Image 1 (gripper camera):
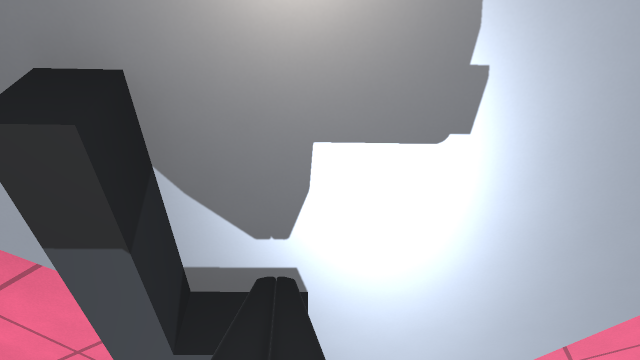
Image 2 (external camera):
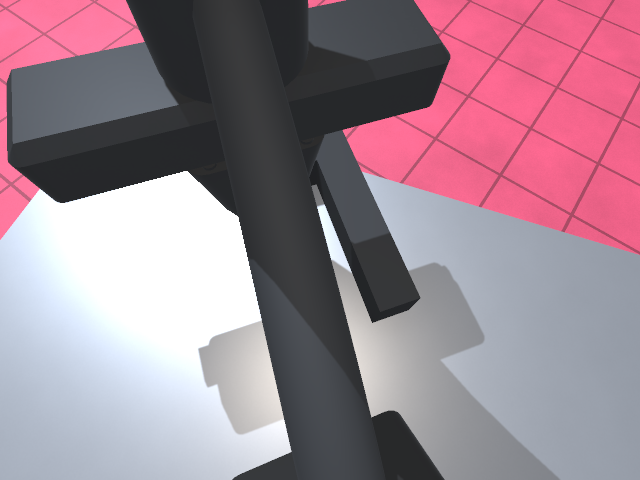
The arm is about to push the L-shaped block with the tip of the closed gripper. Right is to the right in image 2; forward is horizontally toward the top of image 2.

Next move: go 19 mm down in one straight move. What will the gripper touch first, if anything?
The table
